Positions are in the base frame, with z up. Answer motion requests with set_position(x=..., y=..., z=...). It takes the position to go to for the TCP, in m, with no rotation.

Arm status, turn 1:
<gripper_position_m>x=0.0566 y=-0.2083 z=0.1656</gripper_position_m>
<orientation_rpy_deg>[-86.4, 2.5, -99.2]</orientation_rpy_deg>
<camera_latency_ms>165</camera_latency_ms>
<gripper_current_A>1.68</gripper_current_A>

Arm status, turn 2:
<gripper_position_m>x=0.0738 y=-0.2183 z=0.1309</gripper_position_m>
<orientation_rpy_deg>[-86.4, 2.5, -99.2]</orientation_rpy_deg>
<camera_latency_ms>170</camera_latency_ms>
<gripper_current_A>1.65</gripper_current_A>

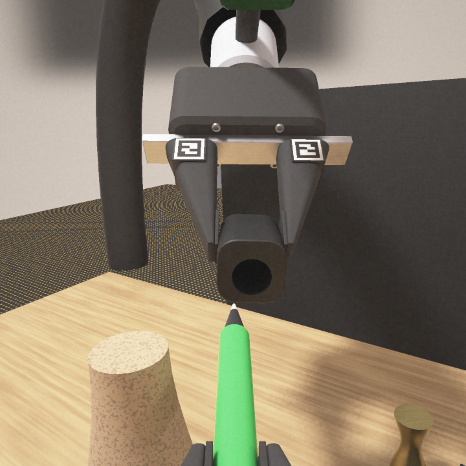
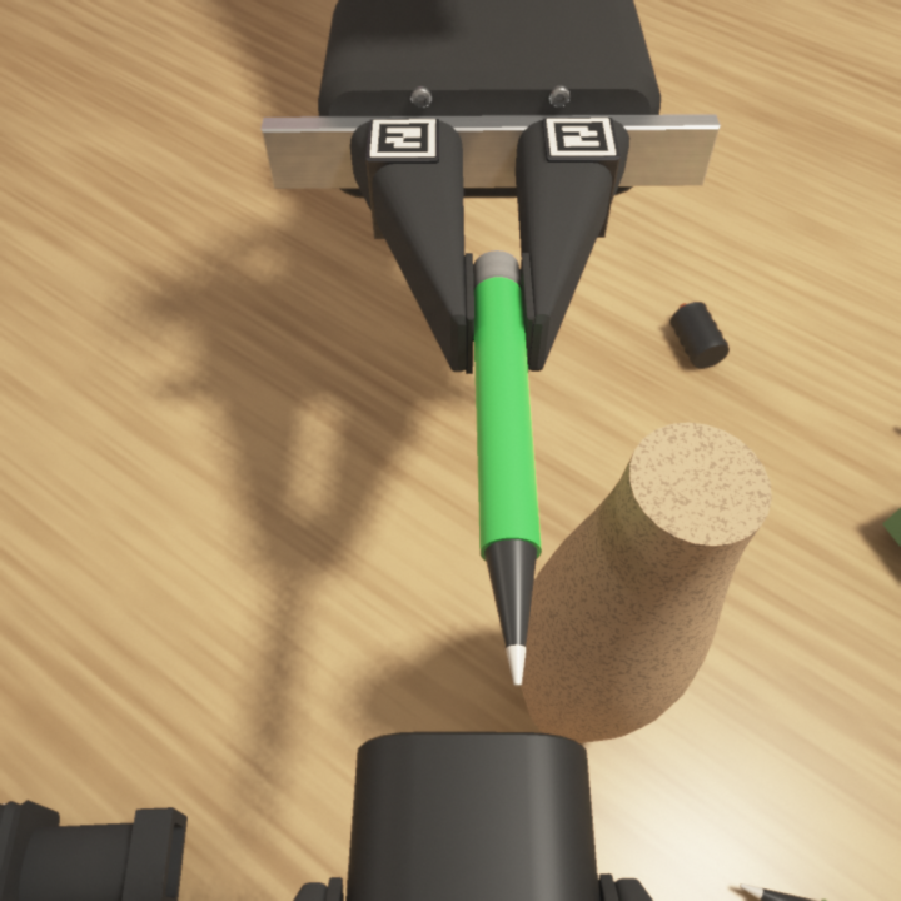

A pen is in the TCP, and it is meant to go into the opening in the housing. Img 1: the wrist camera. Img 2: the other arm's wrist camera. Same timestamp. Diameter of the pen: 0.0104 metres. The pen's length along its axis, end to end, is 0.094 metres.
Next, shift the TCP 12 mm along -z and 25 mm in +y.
set_position(x=0.0738, y=-0.1933, z=0.1189)

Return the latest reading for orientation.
[-86.4, 2.5, -99.2]
